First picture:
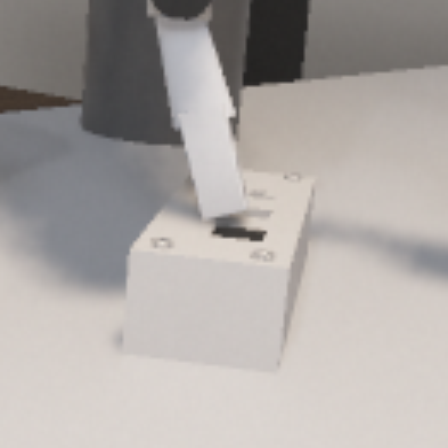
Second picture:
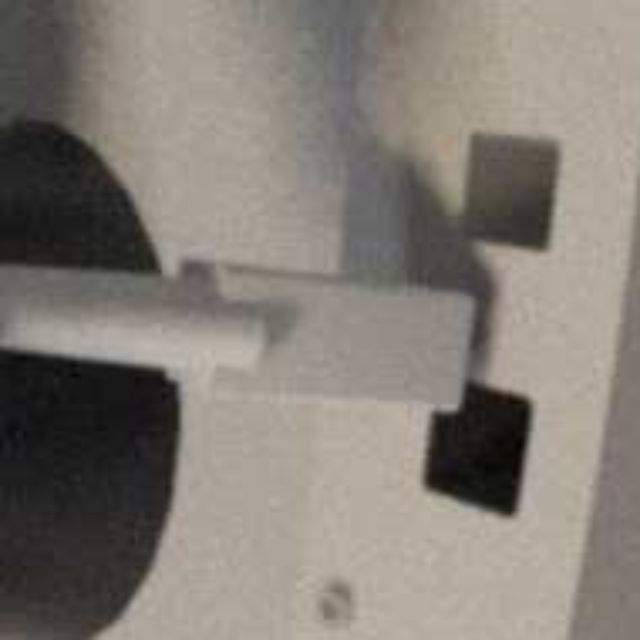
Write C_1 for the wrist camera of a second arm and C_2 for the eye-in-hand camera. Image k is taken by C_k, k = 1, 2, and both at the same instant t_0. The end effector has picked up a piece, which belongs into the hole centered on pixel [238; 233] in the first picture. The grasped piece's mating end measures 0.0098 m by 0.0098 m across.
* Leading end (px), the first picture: (226, 212)
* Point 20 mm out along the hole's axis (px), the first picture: (248, 138)
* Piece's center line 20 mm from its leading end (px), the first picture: (204, 121)
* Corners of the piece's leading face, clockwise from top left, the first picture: (207, 214), (248, 204), (246, 210), (203, 220)
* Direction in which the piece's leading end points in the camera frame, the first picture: [0.24, 0.96, 0.15]
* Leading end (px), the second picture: (438, 346)
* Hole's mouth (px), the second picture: (475, 445)
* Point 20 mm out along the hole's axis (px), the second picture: (317, 471)
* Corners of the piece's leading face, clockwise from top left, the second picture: (417, 287), (475, 298), (460, 408), (403, 390)
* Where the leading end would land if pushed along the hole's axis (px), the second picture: (454, 345)
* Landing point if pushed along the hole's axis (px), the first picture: (225, 223)

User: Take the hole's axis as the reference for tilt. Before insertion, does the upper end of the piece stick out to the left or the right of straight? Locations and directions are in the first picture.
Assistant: left

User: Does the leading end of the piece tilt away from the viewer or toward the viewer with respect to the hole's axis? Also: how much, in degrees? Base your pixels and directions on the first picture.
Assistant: 5° toward

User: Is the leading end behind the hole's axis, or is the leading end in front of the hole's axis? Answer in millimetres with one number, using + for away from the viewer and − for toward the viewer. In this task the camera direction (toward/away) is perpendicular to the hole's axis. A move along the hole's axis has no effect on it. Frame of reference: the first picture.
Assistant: +8

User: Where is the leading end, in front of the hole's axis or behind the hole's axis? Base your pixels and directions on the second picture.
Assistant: Behind
